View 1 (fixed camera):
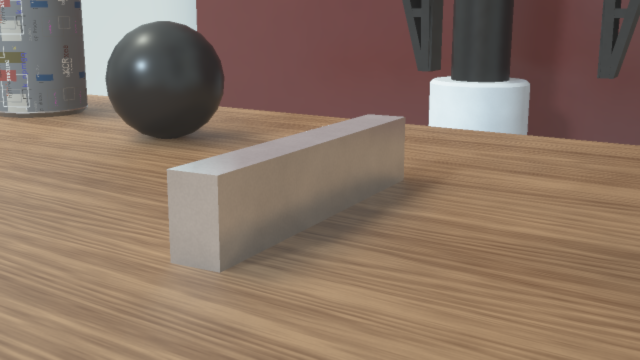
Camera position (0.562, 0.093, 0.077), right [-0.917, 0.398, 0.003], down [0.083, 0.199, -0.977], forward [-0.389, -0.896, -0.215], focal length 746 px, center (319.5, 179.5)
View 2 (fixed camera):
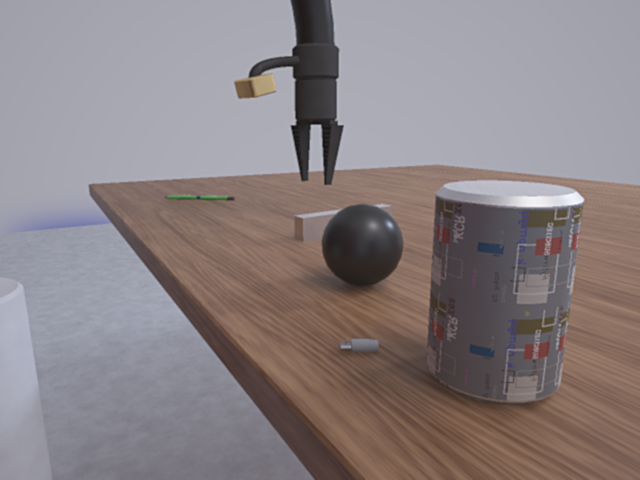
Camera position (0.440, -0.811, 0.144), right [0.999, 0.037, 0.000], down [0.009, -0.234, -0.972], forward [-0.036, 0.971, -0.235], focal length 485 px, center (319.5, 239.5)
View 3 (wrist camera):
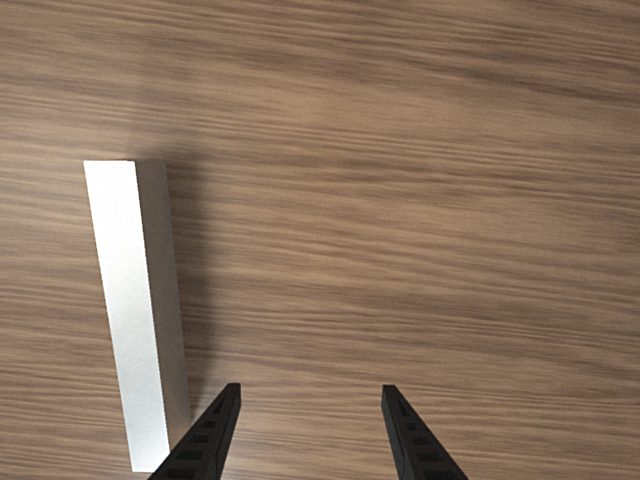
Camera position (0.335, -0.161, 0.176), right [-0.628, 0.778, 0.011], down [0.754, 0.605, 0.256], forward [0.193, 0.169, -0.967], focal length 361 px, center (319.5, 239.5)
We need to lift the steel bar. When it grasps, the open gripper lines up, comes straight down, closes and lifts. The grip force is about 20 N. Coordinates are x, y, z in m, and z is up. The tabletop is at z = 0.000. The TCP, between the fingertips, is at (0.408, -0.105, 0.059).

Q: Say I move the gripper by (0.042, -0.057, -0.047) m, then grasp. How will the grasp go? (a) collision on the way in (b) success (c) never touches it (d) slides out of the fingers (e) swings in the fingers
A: b

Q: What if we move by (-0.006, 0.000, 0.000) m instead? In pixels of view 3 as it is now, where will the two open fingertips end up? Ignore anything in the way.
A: (249, 384) and (391, 385)

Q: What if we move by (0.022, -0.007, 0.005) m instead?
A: (189, 432) and (331, 433)

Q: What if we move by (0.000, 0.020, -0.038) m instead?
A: (289, 363) and (397, 364)

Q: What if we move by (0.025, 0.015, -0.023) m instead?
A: (246, 415) and (361, 416)

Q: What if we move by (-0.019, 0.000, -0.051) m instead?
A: (283, 301) and (388, 302)
